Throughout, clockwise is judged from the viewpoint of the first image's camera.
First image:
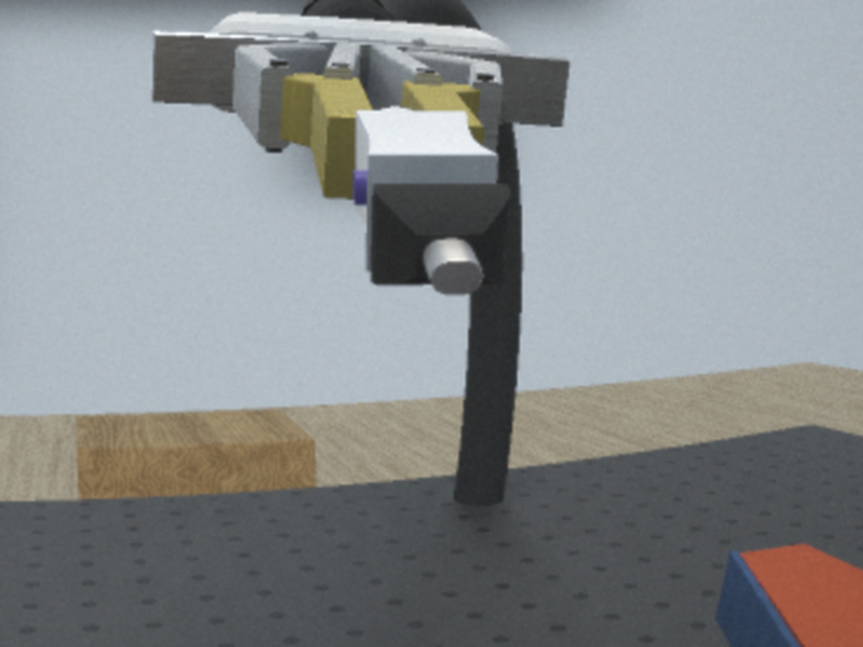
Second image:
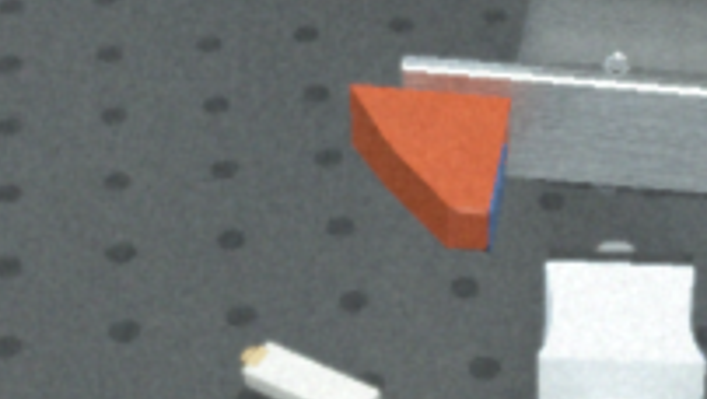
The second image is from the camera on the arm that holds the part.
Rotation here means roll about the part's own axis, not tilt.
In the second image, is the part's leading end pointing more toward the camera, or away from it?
Away
